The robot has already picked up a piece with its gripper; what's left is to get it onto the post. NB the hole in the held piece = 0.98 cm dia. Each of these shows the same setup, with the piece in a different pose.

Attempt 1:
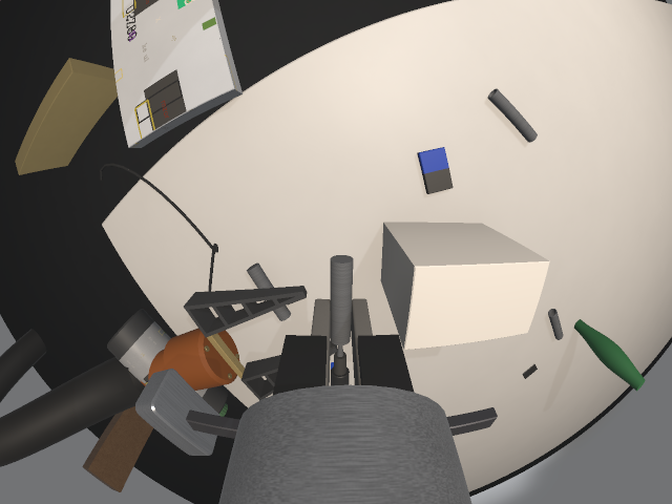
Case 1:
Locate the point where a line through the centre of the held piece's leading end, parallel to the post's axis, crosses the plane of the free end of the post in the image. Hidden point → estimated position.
(340, 343)
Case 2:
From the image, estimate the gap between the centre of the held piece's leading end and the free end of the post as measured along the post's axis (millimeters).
3 mm

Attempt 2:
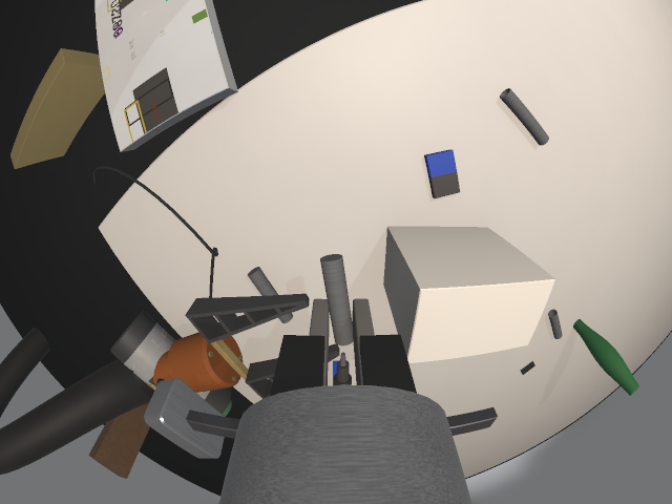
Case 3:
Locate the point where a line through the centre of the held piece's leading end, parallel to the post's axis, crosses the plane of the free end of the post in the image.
(344, 351)
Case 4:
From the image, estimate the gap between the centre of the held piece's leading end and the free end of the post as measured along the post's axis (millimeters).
11 mm

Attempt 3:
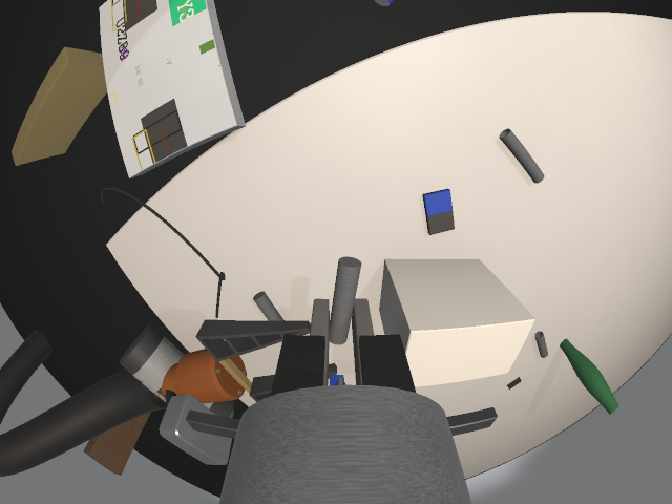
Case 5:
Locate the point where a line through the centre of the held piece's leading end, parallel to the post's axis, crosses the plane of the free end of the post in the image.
(335, 376)
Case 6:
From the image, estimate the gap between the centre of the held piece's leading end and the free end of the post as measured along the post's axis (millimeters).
39 mm

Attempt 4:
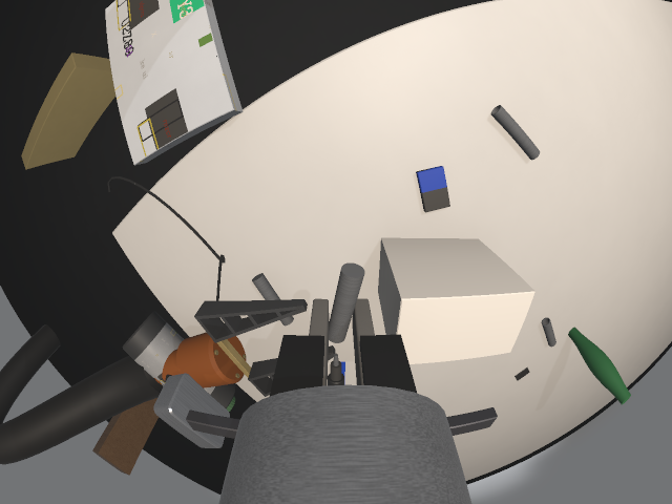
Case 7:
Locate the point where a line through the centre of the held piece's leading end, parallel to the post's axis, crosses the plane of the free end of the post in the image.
(335, 359)
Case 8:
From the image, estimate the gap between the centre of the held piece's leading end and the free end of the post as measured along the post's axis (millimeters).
23 mm

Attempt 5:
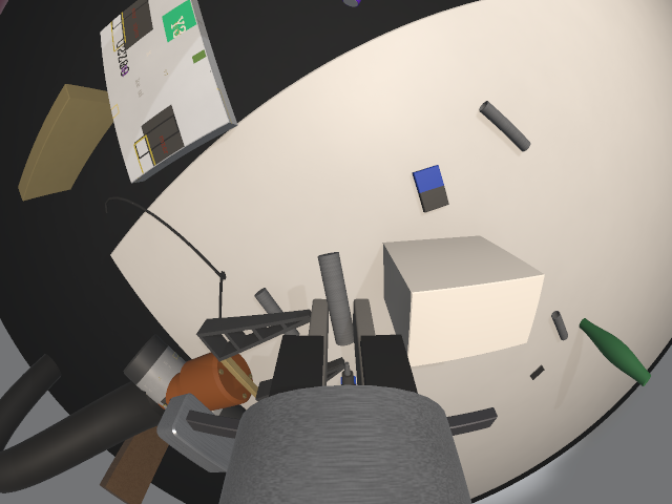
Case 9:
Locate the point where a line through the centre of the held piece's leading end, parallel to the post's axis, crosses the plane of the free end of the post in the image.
(347, 367)
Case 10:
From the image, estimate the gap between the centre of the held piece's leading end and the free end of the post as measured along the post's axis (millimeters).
23 mm

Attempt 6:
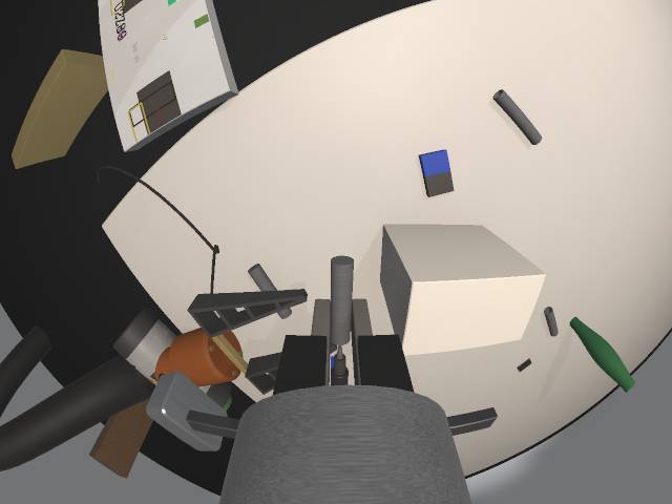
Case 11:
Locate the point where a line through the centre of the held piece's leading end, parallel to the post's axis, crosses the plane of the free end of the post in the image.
(340, 350)
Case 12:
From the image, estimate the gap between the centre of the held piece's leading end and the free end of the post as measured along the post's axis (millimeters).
10 mm

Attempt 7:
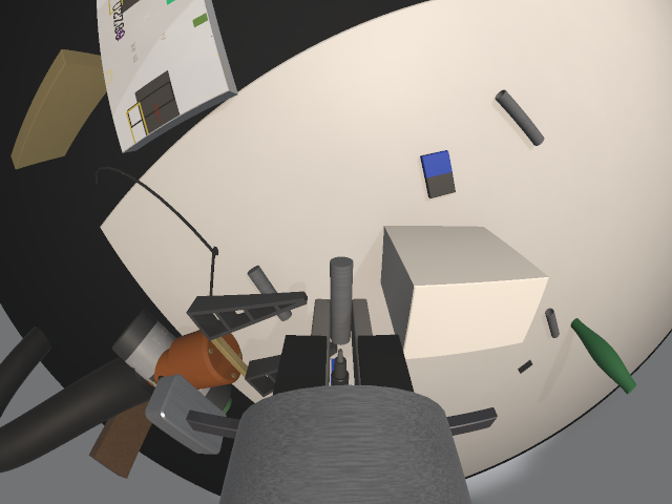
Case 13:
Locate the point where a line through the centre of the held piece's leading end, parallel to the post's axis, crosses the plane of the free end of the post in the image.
(340, 350)
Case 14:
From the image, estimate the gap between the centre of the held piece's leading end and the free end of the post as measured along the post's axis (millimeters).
11 mm
